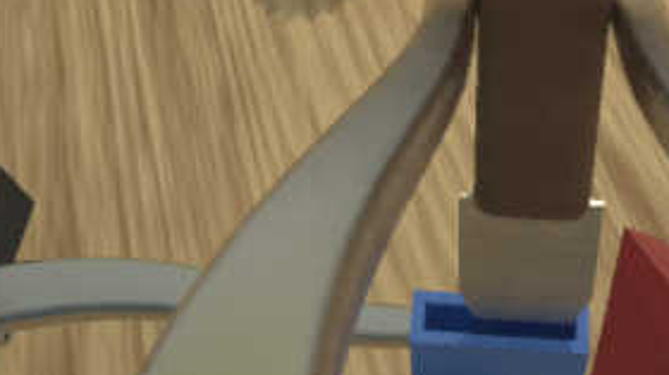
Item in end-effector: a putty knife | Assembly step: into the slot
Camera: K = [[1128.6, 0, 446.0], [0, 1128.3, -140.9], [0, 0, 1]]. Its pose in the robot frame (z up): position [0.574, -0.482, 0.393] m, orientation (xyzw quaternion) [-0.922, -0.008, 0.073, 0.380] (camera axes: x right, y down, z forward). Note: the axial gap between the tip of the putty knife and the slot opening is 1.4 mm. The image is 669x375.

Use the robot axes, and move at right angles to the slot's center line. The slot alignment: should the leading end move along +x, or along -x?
-x
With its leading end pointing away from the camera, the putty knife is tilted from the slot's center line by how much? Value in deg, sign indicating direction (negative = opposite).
-13
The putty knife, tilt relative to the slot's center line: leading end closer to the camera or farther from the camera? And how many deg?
13° closer
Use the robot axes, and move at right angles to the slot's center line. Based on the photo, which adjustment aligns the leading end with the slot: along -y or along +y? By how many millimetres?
0 mm
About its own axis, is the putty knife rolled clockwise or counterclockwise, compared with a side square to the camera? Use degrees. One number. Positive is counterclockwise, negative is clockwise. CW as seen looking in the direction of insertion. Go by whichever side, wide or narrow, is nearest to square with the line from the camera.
+3
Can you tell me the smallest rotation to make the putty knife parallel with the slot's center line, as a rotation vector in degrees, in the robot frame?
[13, 1, -2]
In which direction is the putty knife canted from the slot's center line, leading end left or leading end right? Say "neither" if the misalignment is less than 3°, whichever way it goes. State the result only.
neither
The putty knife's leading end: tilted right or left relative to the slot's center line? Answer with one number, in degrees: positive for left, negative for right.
-1
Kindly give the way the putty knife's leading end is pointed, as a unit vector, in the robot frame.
[-0.11, -0.21, -0.97]
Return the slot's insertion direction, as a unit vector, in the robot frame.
[-0.13, 0.01, -0.99]
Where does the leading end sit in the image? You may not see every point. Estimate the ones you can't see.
(523, 319)
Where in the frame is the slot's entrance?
(499, 321)
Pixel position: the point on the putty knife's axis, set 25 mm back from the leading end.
(529, 227)
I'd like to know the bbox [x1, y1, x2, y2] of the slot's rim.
[422, 302, 576, 340]
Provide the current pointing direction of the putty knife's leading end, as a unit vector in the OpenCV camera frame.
[0.00, 0.84, 0.54]
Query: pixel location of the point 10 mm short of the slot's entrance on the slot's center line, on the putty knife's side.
(501, 298)
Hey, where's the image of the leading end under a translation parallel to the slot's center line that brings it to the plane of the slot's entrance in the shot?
(523, 322)
